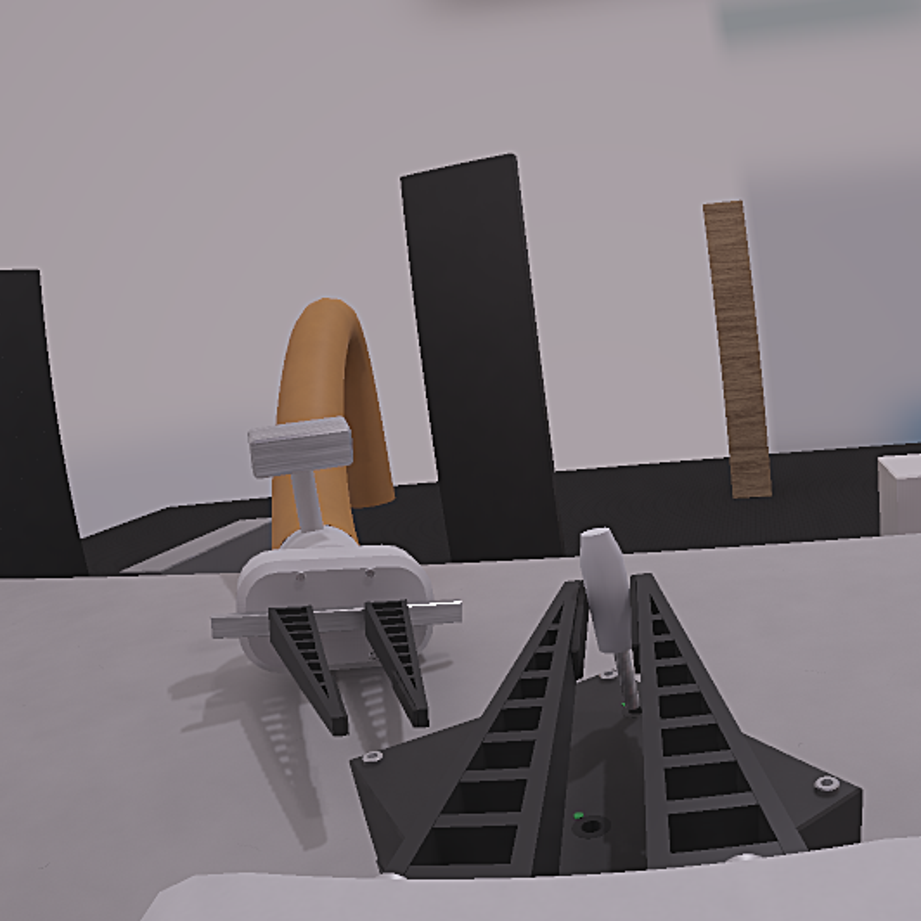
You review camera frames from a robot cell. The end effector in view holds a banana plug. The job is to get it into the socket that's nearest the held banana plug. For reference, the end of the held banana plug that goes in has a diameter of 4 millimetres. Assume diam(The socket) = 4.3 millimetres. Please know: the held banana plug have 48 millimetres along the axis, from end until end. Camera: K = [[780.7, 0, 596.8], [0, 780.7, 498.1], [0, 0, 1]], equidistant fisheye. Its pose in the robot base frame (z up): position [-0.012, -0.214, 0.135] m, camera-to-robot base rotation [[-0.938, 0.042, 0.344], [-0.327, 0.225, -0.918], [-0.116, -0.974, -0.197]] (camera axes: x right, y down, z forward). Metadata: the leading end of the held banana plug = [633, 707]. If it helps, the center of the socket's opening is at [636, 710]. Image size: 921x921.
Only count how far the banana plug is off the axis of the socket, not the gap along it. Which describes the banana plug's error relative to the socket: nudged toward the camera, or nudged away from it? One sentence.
It's nudged toward the camera.

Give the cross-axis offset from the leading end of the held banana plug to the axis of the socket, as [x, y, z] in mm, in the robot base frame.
[0.0, -2.4, 0.0]

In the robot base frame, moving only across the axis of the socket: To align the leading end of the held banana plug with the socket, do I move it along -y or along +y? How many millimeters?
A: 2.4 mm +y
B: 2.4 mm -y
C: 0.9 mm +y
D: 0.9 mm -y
B

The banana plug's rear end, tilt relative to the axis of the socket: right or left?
Left

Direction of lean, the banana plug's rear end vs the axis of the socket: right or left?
Left

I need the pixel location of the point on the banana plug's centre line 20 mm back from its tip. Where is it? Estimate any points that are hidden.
[618, 637]

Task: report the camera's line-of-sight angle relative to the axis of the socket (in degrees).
63

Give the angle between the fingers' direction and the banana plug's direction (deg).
95

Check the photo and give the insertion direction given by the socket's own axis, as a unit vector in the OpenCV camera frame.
[0.12, 0.97, 0.20]

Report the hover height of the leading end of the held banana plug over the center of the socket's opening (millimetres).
2.1

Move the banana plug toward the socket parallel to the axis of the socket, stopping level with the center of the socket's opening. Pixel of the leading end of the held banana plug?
[634, 715]
